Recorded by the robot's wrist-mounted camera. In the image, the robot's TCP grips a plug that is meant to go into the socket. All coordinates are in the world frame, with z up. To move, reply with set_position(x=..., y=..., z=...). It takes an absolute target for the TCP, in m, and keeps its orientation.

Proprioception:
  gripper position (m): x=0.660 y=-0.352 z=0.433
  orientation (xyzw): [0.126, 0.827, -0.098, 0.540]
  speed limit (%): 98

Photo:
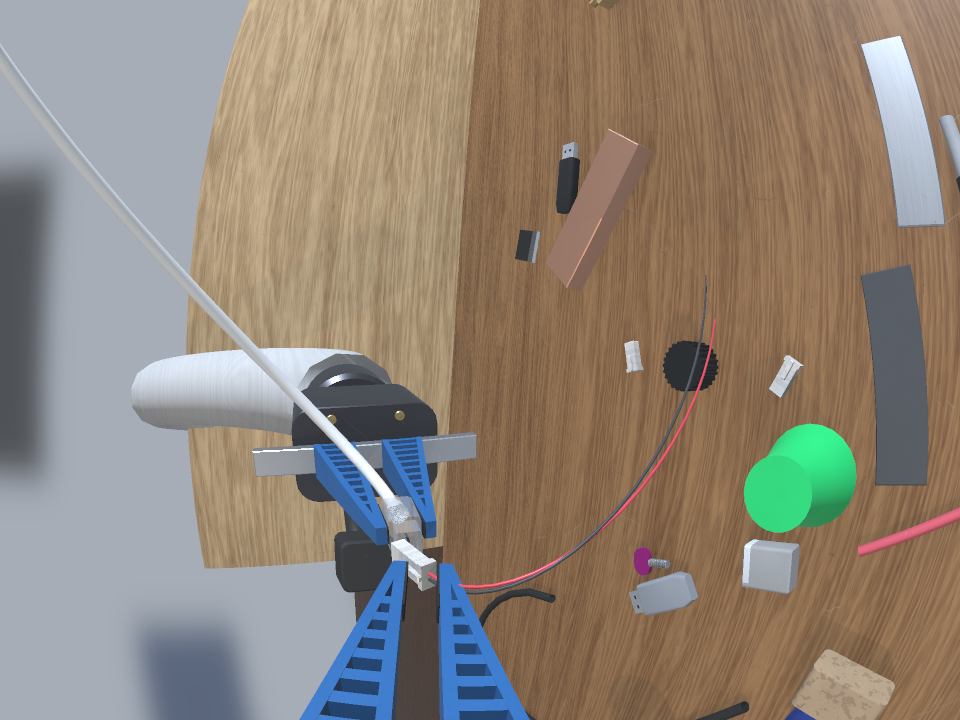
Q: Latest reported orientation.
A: [0.126, 0.827, -0.098, 0.540]
